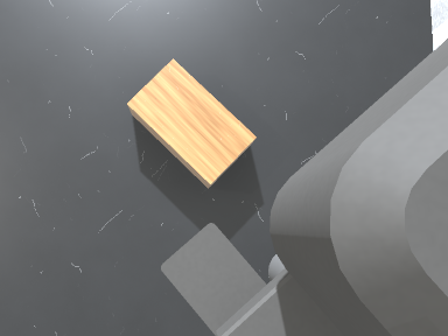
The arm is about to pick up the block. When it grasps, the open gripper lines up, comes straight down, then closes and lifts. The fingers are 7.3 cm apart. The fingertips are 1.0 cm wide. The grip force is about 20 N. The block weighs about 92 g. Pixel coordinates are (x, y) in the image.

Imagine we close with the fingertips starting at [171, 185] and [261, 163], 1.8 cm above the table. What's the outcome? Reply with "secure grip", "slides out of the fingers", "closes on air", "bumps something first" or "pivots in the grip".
slides out of the fingers
